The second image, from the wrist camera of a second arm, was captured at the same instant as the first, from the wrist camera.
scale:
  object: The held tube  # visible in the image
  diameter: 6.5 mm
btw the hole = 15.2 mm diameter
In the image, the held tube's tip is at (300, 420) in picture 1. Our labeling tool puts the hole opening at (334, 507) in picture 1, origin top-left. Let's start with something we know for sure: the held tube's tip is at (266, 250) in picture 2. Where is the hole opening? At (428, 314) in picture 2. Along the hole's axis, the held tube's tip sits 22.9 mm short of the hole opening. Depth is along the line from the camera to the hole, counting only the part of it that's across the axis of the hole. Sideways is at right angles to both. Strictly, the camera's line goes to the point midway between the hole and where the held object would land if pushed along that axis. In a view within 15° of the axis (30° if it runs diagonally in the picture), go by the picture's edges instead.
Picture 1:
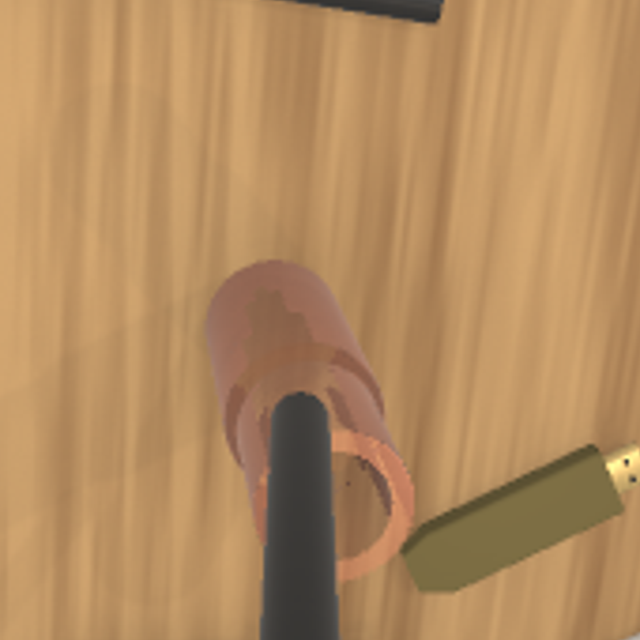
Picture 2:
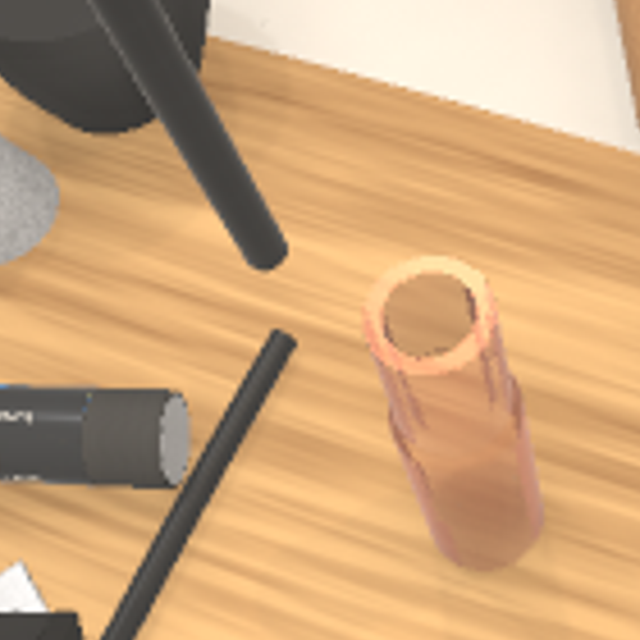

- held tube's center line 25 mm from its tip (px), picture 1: (300, 503)
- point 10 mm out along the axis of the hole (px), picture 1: (344, 536)
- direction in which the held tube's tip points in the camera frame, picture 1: [-0.02, -0.41, 0.91]
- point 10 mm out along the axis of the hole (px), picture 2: (420, 282)
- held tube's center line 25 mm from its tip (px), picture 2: (219, 170)
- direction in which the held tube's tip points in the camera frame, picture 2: [-0.01, 0.35, 0.94]
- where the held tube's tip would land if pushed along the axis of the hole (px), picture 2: (298, 325)
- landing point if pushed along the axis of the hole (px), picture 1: (281, 362)
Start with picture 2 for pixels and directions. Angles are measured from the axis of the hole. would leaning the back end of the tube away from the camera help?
yes
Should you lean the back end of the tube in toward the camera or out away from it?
away
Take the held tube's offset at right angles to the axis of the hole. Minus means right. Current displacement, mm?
20 mm
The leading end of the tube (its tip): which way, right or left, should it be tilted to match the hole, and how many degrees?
Left, 3°
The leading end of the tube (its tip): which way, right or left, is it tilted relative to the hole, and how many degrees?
Right, 3°
